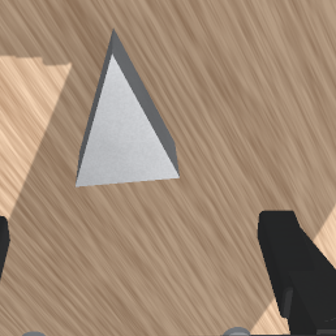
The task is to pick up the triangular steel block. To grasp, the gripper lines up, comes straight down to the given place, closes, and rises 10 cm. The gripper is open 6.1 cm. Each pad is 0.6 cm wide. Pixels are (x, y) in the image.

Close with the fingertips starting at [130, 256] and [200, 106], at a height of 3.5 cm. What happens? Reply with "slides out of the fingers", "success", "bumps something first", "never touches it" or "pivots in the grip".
never touches it
